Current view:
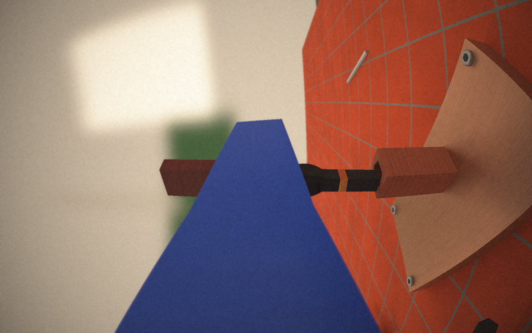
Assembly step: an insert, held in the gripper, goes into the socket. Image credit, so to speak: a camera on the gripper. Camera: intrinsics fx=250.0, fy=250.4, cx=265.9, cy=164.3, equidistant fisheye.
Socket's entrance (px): [377, 173]
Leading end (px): [374, 181]
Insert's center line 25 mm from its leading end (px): [311, 180]
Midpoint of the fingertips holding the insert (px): [264, 162]
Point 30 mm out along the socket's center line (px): [298, 177]
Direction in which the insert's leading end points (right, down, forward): [1.00, 0.02, 0.01]

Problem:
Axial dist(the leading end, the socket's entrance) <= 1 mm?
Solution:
Yes
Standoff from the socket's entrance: 1 mm
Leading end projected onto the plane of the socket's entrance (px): [376, 181]
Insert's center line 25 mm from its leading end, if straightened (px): [310, 184]

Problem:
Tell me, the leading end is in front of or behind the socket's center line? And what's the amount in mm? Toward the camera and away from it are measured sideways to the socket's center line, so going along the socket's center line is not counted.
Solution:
1 mm behind

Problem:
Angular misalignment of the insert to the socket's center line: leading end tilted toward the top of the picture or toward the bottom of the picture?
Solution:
Down

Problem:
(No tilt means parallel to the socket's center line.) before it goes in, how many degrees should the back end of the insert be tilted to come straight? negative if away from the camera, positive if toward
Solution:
-6°

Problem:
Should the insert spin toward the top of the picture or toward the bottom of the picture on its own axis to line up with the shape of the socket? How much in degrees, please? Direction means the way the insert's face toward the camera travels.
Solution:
10° down

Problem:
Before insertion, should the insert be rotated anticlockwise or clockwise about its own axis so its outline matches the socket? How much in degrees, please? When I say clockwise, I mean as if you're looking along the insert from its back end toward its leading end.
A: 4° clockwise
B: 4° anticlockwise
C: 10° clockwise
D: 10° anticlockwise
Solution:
C
